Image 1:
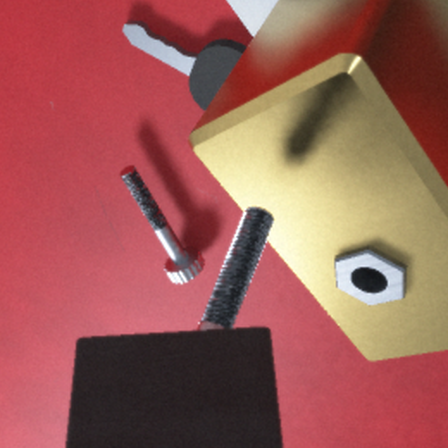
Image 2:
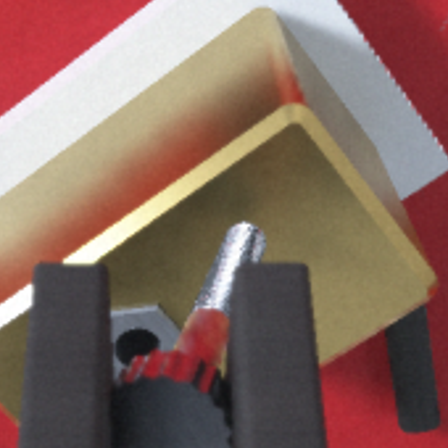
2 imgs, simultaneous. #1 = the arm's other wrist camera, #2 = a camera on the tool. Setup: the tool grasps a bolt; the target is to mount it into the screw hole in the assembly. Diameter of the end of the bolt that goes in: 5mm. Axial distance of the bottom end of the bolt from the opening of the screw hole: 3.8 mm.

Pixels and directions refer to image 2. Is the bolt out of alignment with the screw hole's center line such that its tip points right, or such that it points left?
Right
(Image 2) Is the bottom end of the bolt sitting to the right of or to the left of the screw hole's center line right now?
Right
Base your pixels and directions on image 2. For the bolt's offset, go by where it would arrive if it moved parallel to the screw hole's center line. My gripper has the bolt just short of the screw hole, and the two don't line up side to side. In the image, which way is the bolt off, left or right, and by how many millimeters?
Right, 14.0 mm
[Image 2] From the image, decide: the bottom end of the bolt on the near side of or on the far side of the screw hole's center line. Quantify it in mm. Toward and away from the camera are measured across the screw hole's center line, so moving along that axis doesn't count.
Near side, 16.7 mm
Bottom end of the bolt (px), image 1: (260, 214)
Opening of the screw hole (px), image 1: (368, 280)
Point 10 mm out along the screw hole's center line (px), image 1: (352, 325)
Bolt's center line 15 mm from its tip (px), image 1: (227, 297)
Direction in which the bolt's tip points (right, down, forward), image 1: [0.36, -0.87, 0.34]
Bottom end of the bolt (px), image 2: (246, 240)
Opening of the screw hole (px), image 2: (138, 349)
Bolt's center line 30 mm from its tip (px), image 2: (187, 378)
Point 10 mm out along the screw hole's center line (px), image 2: (136, 393)
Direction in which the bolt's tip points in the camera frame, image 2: [0.25, -0.44, 0.86]
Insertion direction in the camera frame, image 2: [0.00, -0.45, 0.90]
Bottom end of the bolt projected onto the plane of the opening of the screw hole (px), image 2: (244, 226)
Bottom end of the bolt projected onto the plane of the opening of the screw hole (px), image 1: (268, 198)
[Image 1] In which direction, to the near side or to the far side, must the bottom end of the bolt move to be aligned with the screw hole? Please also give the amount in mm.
Far side, 8.7 mm
